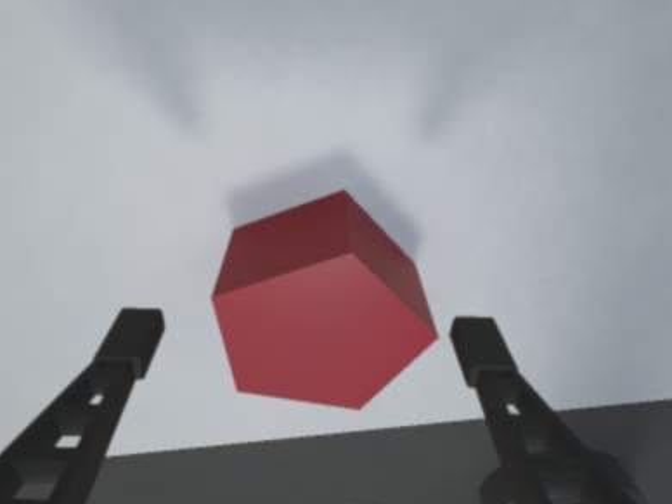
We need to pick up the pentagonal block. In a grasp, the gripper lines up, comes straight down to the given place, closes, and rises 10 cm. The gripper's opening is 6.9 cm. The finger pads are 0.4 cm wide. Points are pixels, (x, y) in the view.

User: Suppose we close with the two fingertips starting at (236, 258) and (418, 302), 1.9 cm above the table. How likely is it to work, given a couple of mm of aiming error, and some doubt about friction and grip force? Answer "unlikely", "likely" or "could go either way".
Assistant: unlikely
